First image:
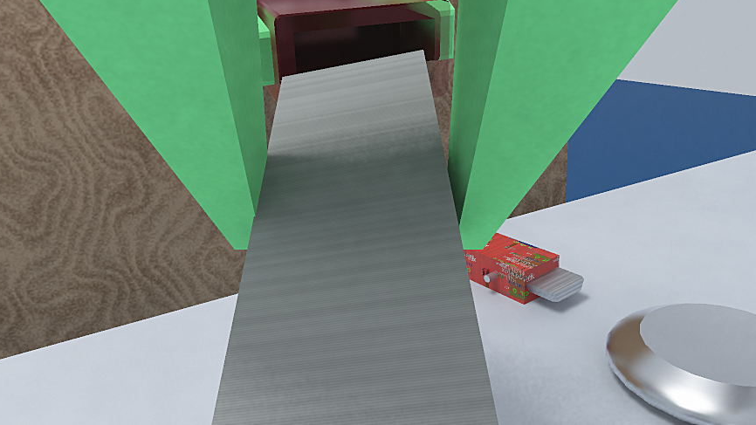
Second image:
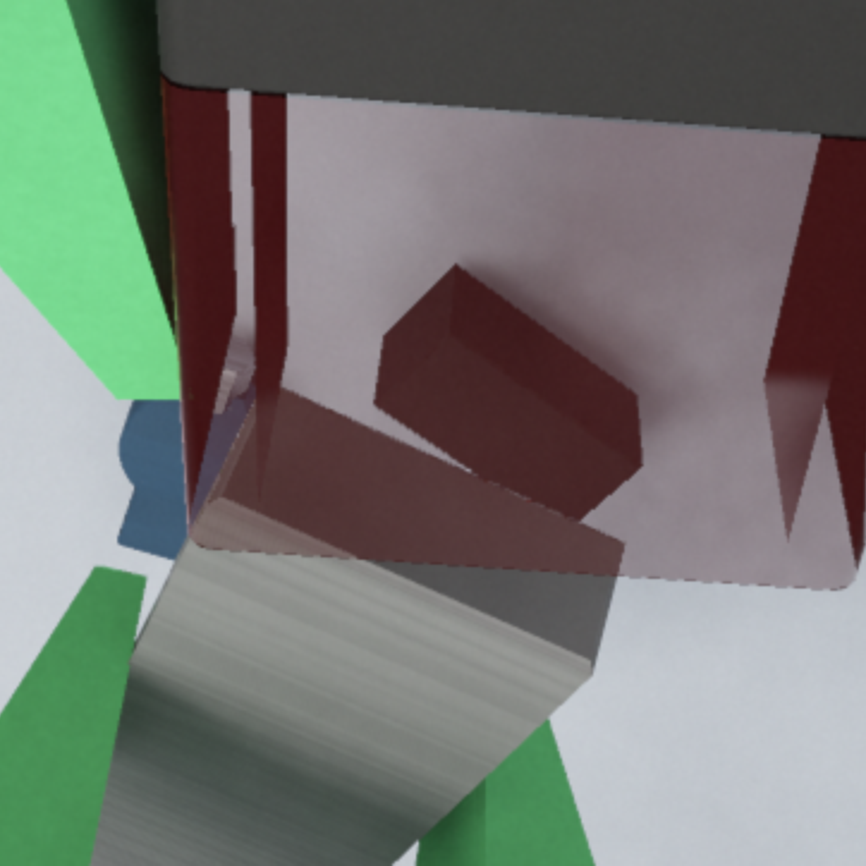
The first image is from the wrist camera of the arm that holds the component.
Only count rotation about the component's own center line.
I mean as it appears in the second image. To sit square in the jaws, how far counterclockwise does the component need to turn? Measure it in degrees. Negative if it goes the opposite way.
11
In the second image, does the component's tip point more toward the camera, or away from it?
Toward
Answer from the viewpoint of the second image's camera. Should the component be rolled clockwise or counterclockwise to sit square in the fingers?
Counterclockwise
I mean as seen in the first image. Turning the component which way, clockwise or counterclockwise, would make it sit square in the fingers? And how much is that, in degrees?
Clockwise, 11°
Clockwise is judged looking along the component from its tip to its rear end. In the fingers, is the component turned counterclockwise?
No
